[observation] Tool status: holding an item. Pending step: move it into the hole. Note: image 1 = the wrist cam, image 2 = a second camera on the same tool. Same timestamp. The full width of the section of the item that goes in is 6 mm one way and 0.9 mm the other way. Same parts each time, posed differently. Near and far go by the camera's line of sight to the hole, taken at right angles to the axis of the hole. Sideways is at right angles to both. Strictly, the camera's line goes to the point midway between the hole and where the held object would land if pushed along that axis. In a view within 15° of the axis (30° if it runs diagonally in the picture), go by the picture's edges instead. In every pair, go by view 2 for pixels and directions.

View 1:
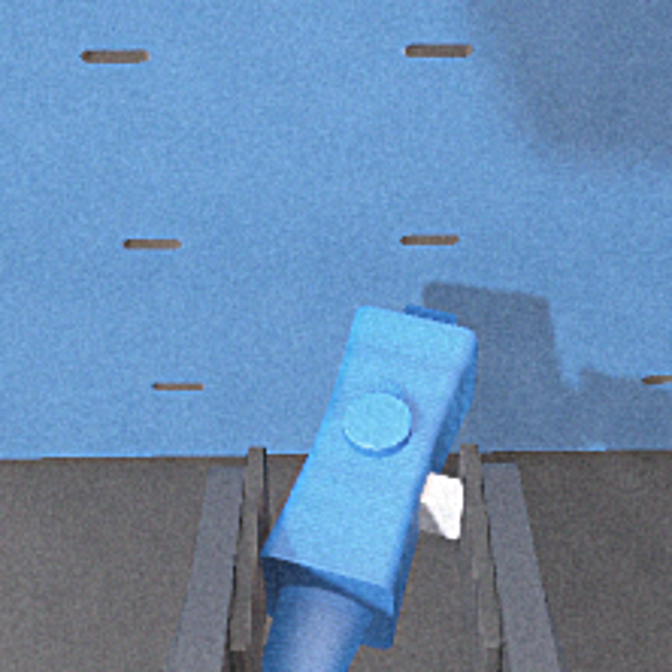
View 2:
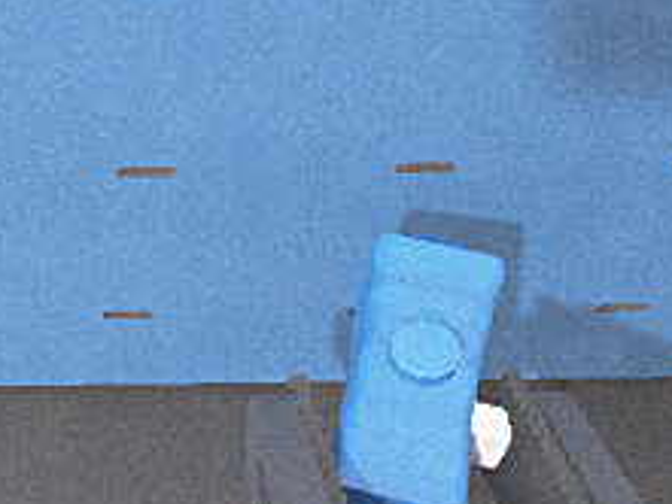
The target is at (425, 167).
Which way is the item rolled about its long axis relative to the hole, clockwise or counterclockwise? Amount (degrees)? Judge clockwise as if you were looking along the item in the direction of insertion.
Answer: 0 deg
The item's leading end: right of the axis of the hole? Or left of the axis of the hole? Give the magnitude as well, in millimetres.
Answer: Left, 0.6 mm
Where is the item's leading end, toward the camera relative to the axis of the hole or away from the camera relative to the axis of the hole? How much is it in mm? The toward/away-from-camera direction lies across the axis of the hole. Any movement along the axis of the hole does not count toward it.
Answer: Away, 1.5 mm
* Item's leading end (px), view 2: (436, 239)
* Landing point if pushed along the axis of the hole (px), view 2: (421, 178)

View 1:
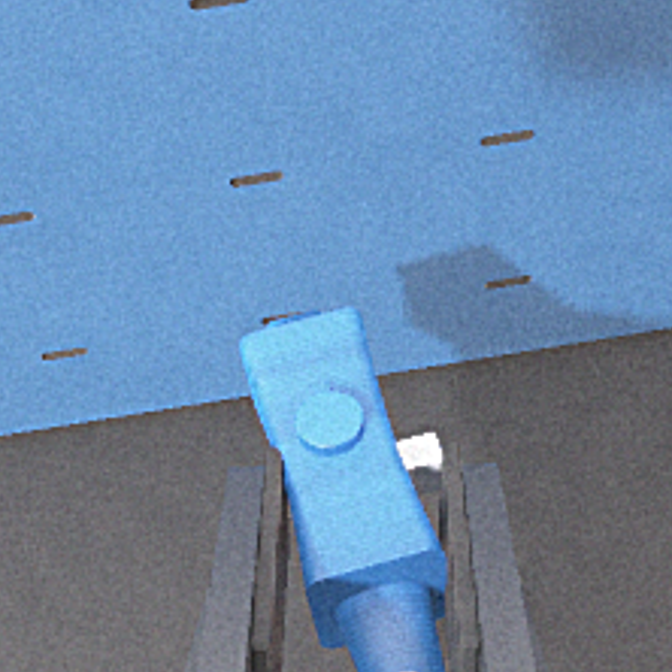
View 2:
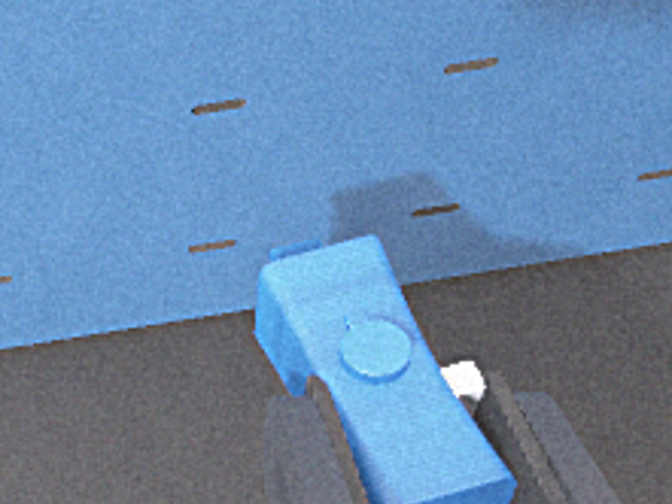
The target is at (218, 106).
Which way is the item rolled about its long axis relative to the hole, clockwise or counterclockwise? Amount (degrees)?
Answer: Counterclockwise, 1 deg
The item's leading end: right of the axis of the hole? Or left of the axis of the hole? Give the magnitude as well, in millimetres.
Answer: Right, 3.3 mm
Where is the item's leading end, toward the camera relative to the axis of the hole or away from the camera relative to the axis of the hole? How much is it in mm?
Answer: Toward, 2.8 mm
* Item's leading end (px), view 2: (293, 246)
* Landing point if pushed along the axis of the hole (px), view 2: (239, 82)

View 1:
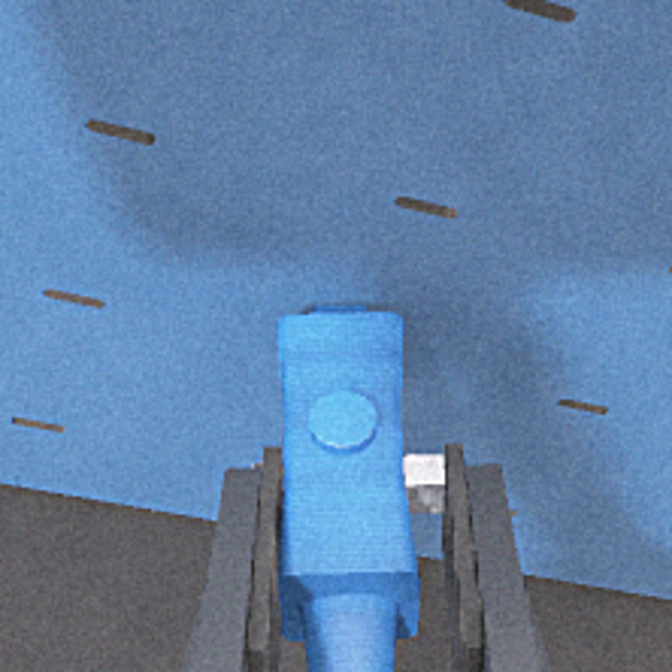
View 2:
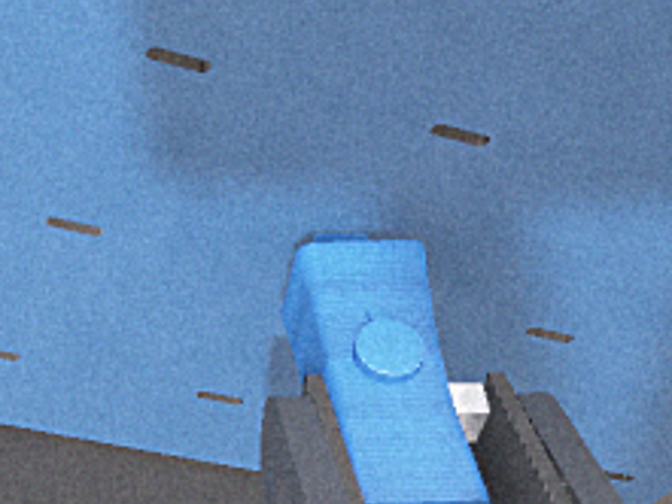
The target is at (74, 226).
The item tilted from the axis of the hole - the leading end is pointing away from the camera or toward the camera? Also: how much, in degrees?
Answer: Away, 2 deg
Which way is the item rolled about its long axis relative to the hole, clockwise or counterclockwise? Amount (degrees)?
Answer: Counterclockwise, 20 deg
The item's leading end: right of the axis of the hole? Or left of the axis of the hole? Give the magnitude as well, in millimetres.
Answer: Right, 28.9 mm
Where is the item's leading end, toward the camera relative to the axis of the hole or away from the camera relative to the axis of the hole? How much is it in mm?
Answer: Away, 6.3 mm
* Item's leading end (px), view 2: (340, 236)
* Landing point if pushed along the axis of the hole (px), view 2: (339, 231)

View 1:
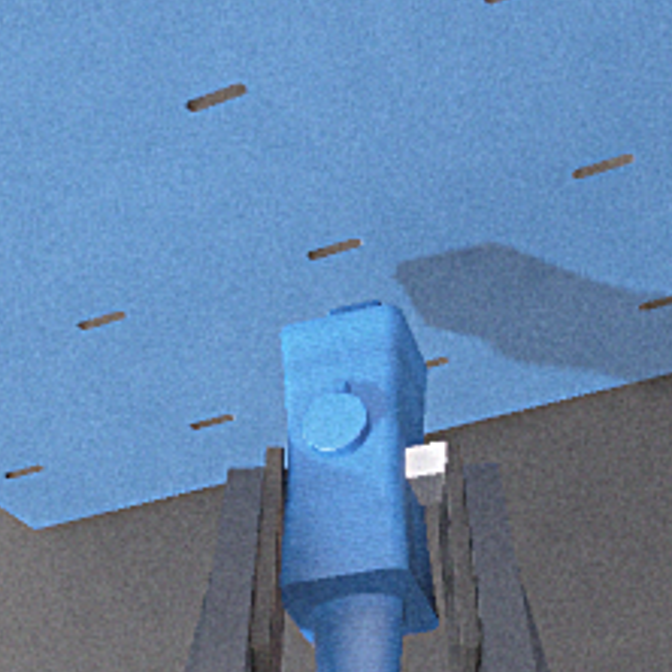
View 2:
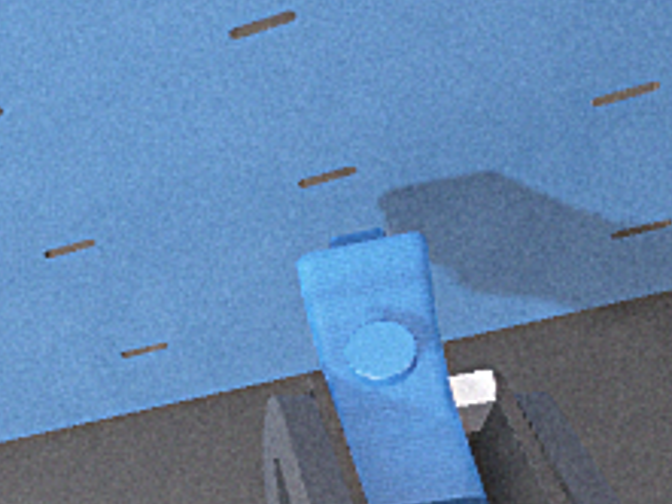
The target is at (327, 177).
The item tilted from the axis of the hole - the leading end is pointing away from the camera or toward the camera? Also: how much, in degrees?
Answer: Away, 4 deg
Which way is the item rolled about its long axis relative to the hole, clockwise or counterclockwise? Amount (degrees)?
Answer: Clockwise, 8 deg
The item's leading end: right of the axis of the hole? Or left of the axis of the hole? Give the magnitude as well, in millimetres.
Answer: Right, 2.1 mm
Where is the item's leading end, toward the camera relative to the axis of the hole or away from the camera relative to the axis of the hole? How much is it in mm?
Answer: Away, 0.9 mm
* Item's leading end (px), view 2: (356, 234)
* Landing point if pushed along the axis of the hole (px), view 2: (346, 178)

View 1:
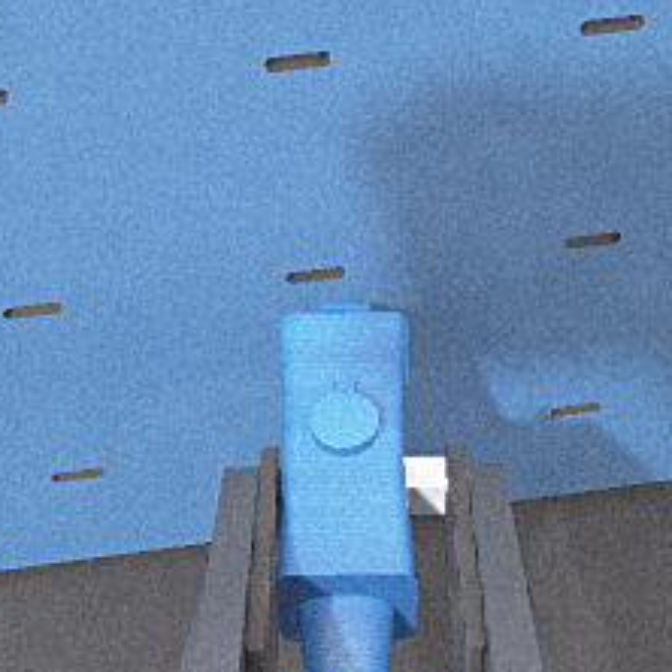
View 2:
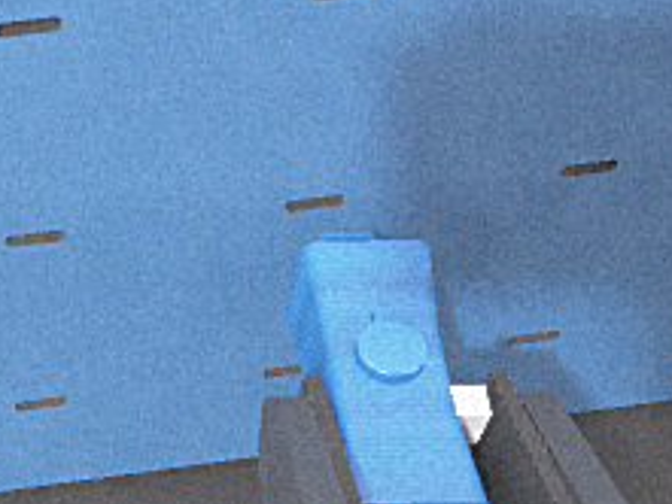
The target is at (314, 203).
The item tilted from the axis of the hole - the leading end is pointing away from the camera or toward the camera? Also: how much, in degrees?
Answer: Toward, 5 deg
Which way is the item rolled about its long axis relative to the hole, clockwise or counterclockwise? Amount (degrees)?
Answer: Clockwise, 1 deg
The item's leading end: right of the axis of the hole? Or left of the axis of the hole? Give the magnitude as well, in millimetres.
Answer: Right, 1.6 mm
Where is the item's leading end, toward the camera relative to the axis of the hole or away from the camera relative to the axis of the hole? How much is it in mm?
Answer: Away, 2.9 mm
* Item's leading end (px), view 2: (346, 235)
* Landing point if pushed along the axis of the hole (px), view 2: (336, 213)

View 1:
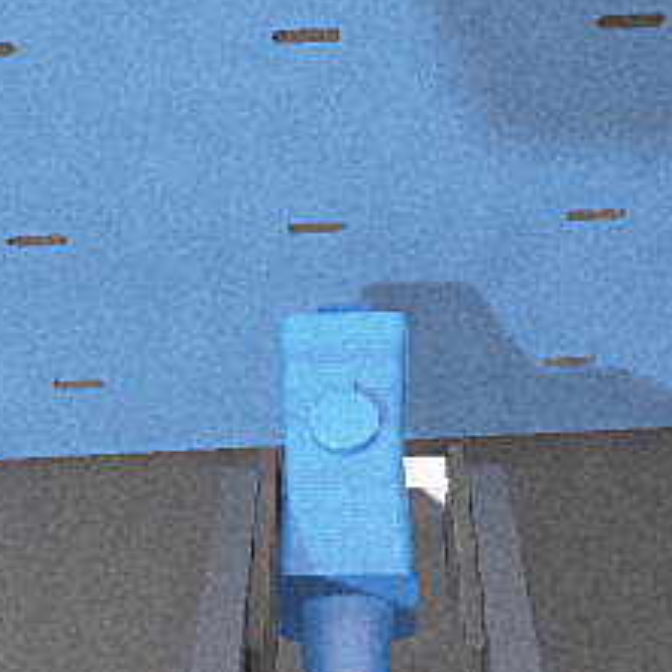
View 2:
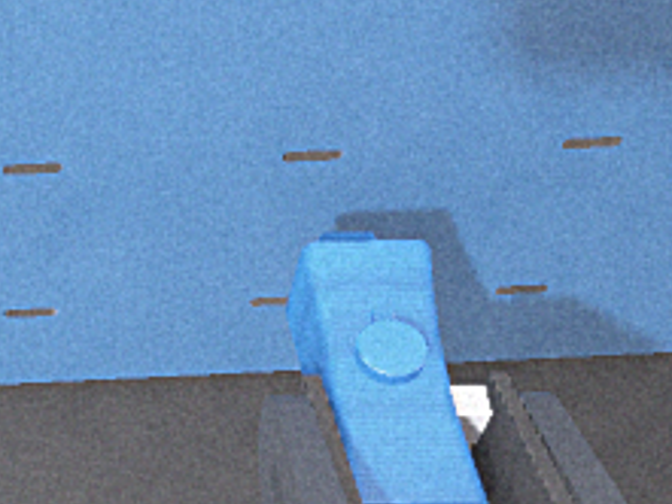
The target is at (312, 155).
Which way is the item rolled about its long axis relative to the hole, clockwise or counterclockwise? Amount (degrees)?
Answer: 0 deg
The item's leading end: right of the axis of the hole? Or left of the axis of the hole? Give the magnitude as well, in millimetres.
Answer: Right, 1.5 mm
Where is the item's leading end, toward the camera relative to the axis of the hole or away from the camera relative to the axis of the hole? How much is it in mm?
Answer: Away, 4.0 mm
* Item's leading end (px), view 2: (346, 235)
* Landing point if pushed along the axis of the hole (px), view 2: (331, 174)
